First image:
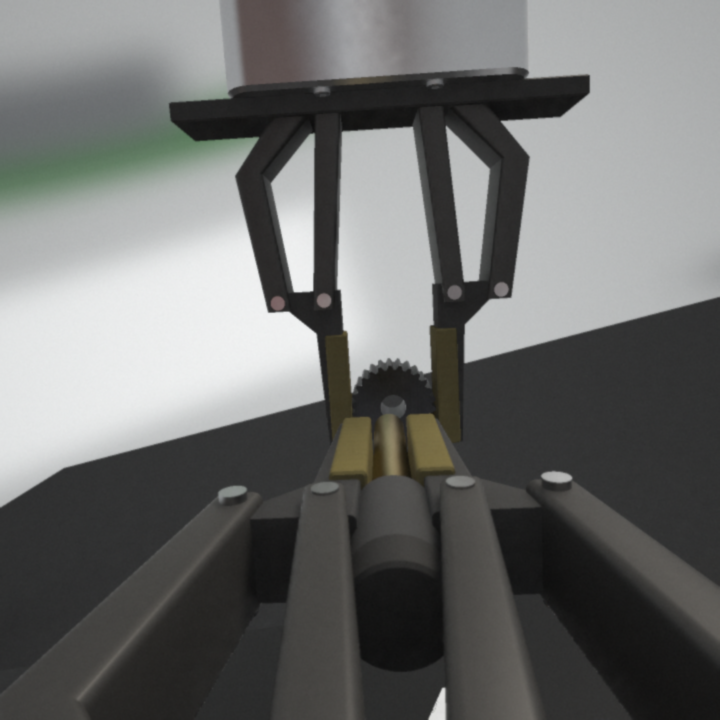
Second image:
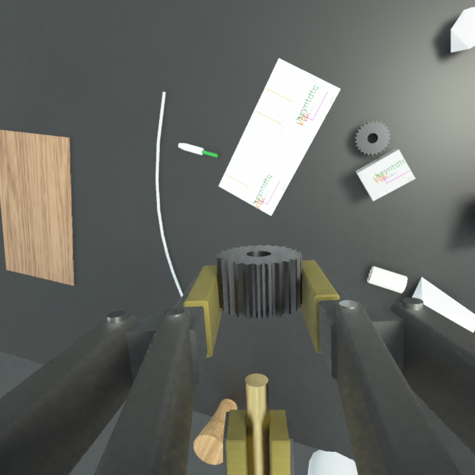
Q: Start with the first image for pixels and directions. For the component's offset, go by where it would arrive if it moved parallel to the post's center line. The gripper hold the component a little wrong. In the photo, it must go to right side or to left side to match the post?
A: Left side
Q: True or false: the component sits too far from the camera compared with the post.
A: True
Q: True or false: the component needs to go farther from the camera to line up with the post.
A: False
